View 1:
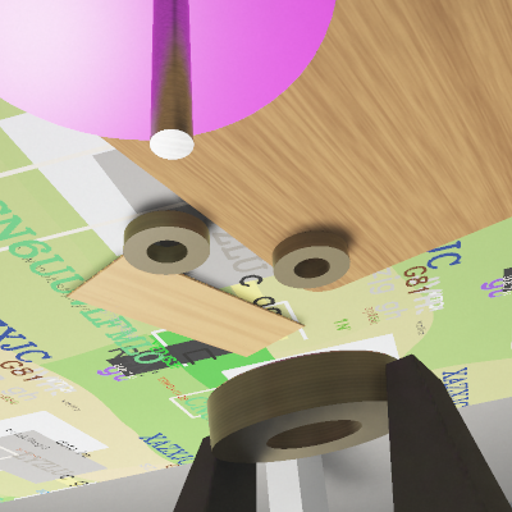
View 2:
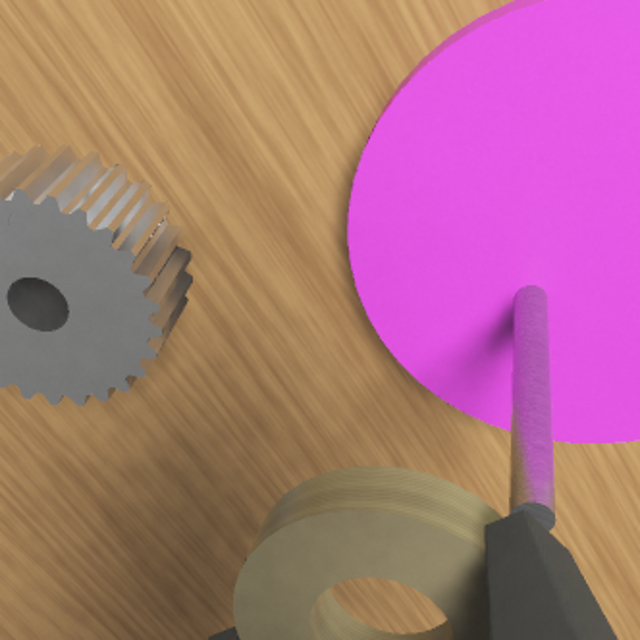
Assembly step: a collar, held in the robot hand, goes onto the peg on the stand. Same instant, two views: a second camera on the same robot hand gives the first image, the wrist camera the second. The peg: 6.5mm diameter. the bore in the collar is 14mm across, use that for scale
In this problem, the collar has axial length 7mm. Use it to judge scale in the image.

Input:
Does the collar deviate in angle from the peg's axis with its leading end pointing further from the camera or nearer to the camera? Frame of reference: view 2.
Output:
Further
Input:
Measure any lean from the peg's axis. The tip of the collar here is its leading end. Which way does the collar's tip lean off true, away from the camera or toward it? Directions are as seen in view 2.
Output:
Away
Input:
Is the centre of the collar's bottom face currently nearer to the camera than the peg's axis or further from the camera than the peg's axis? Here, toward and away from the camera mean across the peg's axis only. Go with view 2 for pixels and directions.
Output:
Nearer
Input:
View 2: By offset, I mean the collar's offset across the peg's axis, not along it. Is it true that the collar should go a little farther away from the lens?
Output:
Yes
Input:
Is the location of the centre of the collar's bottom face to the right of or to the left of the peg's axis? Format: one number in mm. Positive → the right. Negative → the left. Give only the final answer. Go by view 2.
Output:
-15.8
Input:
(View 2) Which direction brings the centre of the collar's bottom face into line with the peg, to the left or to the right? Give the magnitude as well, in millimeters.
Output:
Right, 15.8 mm
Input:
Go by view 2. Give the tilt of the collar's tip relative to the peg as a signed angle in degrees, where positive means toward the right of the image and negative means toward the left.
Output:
+3°
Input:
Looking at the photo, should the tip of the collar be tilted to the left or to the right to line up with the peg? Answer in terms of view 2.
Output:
To the left.
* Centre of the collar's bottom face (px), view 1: [305, 387]
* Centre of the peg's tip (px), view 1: [172, 144]
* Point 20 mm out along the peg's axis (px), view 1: [172, 253]
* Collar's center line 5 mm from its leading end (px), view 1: [311, 420]
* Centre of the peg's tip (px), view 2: [532, 519]
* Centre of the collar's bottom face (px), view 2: [393, 582]
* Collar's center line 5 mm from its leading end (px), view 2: [384, 618]
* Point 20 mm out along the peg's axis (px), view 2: [532, 635]
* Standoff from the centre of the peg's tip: 32.4 mm
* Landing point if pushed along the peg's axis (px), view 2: [422, 391]
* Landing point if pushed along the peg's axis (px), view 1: [282, 215]
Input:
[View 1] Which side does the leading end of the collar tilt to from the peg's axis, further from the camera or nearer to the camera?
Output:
Nearer
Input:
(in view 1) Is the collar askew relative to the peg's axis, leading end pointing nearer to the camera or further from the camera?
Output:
Nearer
